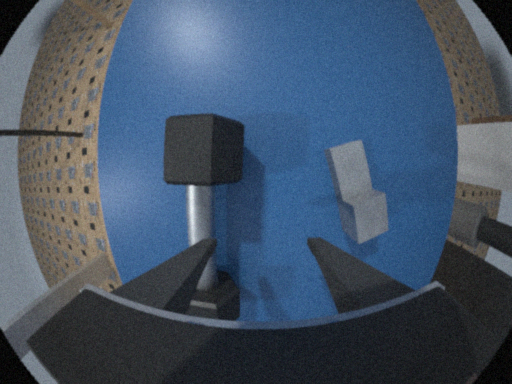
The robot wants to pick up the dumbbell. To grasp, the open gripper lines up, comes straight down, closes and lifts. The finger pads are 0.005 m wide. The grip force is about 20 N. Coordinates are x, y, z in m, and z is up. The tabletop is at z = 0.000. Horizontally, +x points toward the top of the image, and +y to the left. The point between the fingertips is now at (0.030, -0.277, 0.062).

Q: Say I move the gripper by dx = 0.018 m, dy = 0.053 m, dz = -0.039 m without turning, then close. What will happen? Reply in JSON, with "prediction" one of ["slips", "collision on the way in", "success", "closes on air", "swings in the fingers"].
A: {"prediction": "swings in the fingers"}

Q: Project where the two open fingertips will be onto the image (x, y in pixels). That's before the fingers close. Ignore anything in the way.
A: (170, 199) and (233, 199)

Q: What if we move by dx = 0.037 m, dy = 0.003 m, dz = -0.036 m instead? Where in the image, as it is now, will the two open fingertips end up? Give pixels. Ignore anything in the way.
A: (221, 178) and (294, 177)

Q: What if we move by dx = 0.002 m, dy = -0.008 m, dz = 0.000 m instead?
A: (228, 239) and (318, 237)

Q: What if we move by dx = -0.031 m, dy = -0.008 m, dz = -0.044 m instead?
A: (238, 250) and (301, 249)

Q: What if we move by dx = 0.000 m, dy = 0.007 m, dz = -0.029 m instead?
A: (217, 225) and (290, 225)

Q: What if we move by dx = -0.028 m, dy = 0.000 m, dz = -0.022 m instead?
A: (225, 260) and (297, 260)

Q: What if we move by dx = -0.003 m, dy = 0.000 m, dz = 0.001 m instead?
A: (216, 246) and (307, 245)

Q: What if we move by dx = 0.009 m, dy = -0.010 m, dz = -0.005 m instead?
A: (233, 226) and (321, 224)
